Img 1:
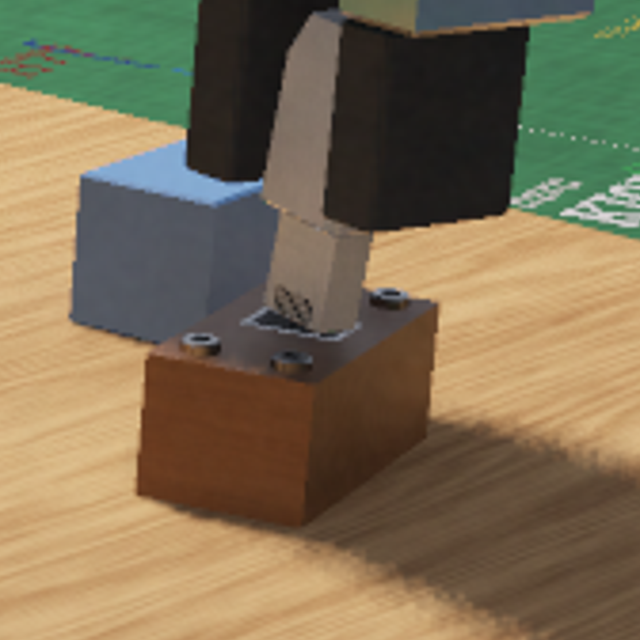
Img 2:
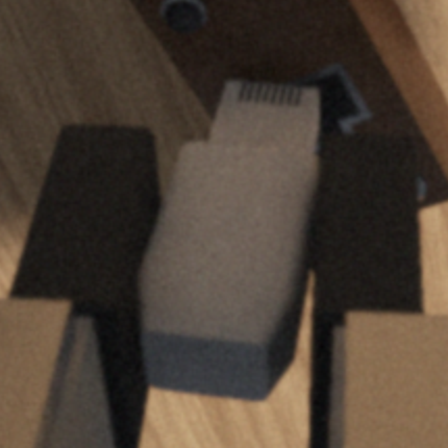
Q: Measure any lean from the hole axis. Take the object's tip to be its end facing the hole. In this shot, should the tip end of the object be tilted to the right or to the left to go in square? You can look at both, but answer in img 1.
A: It should be tilted to the right.
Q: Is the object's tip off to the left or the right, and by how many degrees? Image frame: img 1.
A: The left, 5°
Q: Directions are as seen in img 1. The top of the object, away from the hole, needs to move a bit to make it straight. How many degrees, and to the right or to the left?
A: 5° to the left
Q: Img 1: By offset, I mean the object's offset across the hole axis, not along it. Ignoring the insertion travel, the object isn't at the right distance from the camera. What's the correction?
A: Move it farther from the camera.
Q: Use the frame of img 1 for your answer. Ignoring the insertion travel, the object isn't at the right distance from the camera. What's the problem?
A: It's too close to the camera.
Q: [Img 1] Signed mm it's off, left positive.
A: -1.0 mm
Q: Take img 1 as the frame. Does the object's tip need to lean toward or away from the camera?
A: It needs to lean toward the camera.
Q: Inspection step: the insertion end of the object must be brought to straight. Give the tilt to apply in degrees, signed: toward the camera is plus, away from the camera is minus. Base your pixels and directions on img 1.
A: 2°
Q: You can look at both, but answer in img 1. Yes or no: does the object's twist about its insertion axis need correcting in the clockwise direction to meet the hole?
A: No
